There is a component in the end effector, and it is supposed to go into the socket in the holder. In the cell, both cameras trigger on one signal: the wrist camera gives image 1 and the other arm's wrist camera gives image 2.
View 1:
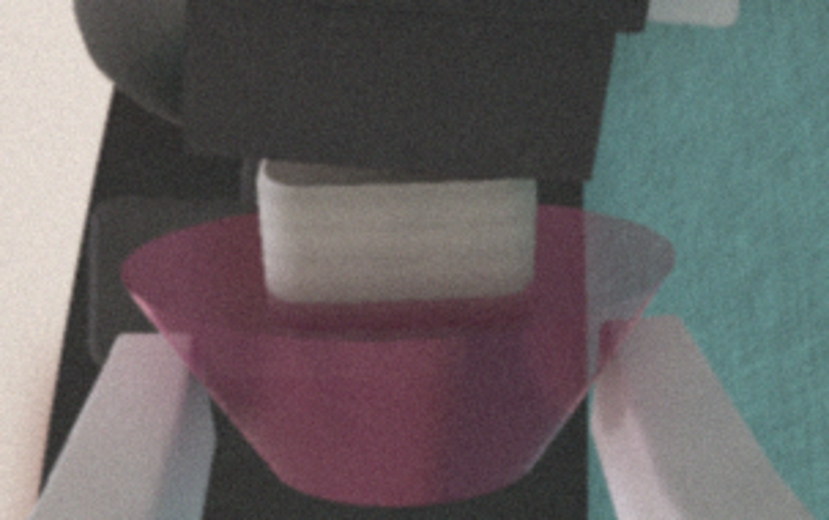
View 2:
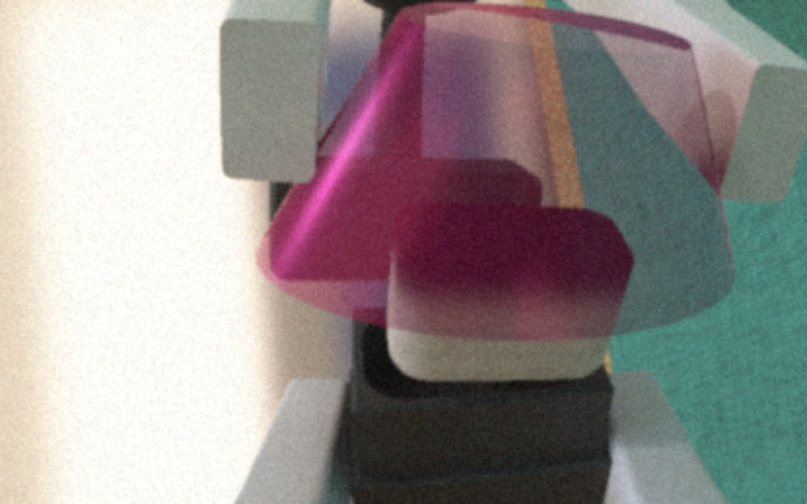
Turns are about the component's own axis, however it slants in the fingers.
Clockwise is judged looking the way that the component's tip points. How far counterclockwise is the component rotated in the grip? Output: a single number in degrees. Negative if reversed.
0
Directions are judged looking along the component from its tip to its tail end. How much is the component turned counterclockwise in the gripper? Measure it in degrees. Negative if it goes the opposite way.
0
